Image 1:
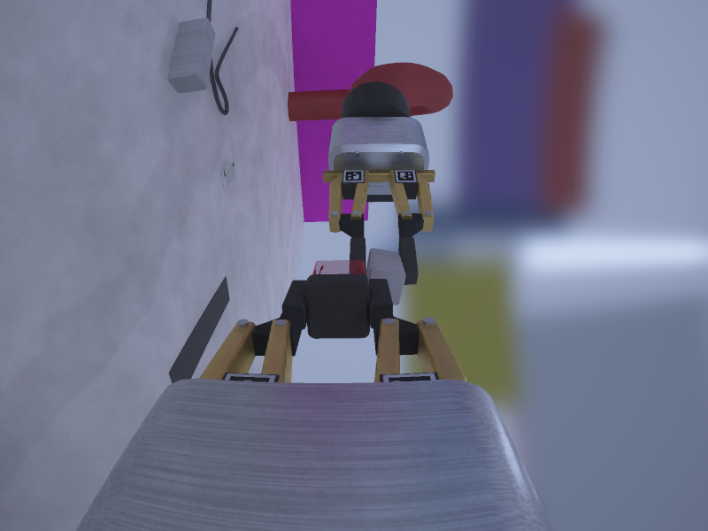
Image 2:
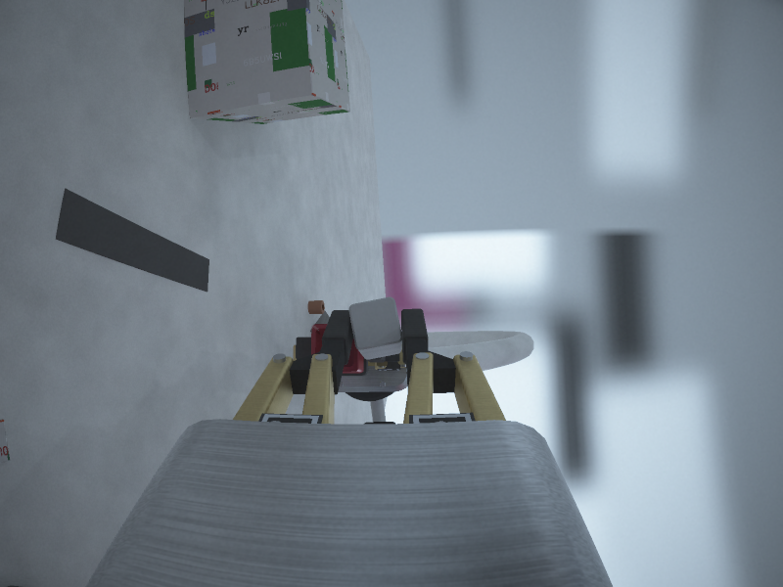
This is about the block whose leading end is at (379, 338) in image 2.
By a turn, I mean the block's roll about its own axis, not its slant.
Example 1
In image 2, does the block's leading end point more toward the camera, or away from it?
Away
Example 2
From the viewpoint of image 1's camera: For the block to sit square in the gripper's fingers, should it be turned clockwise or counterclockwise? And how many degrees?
Counterclockwise, 10°
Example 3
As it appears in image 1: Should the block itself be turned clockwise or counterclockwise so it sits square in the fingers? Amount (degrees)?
Counterclockwise, 10°
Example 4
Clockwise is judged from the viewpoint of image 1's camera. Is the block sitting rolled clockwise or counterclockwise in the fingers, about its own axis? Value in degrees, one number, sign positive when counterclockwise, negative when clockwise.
-10
